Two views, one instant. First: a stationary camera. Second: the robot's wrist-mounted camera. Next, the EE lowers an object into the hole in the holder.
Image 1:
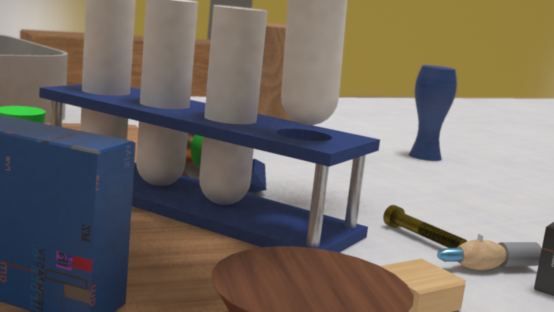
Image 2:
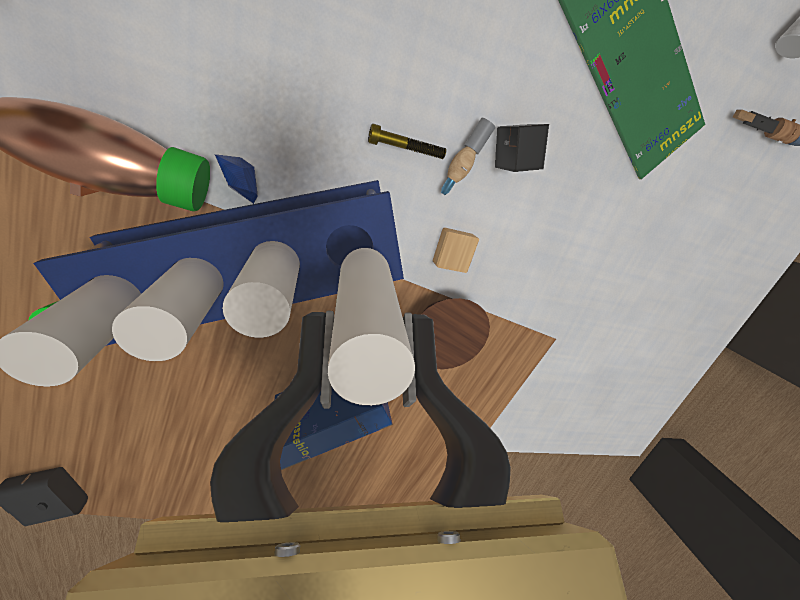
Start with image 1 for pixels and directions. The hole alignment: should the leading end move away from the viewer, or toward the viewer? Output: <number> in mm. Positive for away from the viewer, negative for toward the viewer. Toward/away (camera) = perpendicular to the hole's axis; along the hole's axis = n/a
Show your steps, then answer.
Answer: Image 1: leading end at (307, 124), hole at (304, 134)
Image 2: leading end at (364, 265), hole at (350, 248)
Let g be the gap along the axis, d the offset away from image 1's camera, and s the offset to the right in image 1
s ≈ 0.9 mm
In image 1 it looks 3.9 mm out along the axis: 0.98 g + 0.19 d = 3.9
In image 2 it looks 8.5 mm out along the axis: 0.31 g - 0.82 d - 0.48 s = 8.5
Solving: g = 5.7 mm, d = -8.7 mm
Answer: 8.7

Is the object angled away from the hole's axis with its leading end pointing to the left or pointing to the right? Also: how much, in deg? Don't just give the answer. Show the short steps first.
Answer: Leading end at (307, 124)
30 mm back along its center line: (314, 43)
If it were straight, that would be at (317, 43)
The difference has a component of 2.9 px to the left
At about 2.73 px/mm, that's 2.9 / 2.73 = 1.1 mm
Its back end leans asin(1.1 / 30) = 2° that way, so its leading end points to the right
Answer: Right, 2°

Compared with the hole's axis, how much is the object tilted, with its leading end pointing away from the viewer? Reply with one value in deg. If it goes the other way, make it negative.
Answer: -4

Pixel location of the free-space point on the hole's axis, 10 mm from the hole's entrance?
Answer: (307, 109)

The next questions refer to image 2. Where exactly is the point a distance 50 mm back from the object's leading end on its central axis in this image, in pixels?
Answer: (368, 314)

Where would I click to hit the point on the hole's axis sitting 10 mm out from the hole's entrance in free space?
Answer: (351, 255)

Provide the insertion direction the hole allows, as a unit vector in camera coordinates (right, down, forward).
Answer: [-0.19, -0.45, 0.87]

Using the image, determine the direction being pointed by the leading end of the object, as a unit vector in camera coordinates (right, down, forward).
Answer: [-0.12, -0.42, 0.90]

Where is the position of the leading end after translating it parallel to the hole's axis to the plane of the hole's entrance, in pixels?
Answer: (363, 260)

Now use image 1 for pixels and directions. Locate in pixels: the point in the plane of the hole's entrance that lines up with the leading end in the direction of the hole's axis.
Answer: (306, 139)

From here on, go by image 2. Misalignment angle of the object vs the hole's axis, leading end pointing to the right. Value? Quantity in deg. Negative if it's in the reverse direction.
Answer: 4

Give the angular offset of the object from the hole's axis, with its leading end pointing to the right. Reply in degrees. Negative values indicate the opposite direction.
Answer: 4
